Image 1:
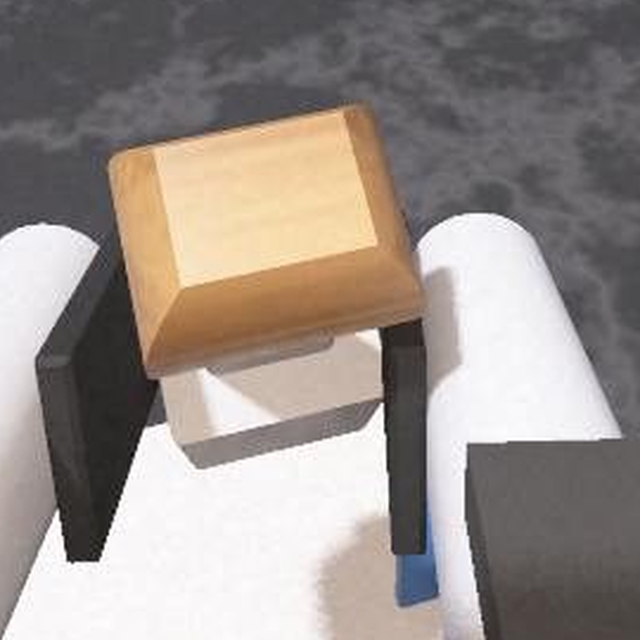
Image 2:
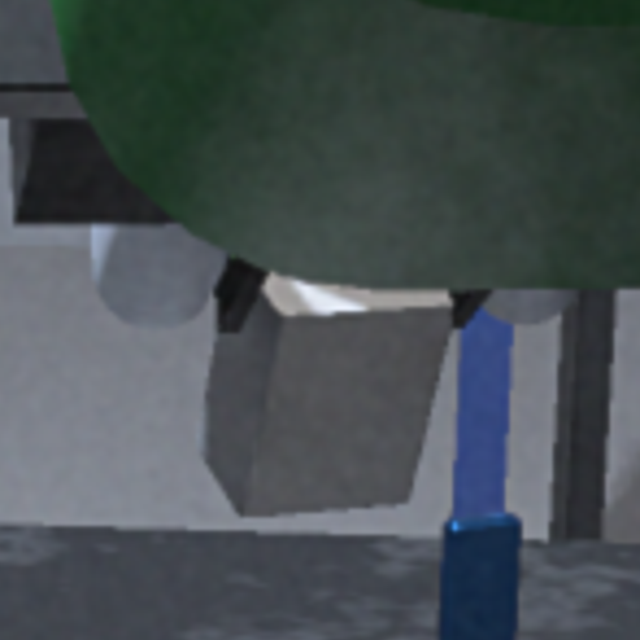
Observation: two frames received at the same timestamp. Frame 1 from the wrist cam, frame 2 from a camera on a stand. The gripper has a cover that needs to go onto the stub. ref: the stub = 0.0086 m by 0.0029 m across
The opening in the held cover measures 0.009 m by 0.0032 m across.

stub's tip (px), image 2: (482, 516)
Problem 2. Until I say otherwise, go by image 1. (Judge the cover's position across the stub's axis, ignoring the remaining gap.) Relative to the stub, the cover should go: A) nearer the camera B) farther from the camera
A
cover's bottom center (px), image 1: (268, 388)
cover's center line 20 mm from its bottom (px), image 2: (337, 308)
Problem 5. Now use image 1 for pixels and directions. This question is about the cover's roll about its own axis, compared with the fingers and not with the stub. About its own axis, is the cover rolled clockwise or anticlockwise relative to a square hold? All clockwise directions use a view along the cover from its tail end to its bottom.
anticlockwise
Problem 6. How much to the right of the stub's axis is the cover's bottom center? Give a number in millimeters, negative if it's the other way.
-18.7
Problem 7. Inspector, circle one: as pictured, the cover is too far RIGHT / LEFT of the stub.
Left
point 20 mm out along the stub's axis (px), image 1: (448, 325)
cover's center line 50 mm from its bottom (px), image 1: (266, 258)
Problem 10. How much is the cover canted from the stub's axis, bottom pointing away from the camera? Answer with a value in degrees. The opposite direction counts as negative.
21
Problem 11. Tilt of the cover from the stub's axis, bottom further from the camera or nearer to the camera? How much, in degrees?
further, 21°
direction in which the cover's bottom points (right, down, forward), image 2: [-0.16, 0.79, 0.59]
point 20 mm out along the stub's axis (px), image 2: (491, 325)
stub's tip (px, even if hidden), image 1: (439, 424)
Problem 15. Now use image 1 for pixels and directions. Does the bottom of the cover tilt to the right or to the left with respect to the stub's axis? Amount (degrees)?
left, 5°
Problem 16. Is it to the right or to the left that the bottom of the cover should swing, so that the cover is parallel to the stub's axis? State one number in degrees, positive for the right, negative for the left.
5
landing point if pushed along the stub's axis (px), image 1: (272, 407)
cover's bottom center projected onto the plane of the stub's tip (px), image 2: (300, 514)
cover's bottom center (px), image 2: (301, 474)
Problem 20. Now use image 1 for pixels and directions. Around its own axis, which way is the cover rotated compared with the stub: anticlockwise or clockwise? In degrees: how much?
clockwise, 1°
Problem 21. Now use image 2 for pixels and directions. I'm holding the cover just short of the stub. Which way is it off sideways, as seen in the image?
Left.
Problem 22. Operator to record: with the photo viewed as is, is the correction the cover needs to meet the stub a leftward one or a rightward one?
Rightward
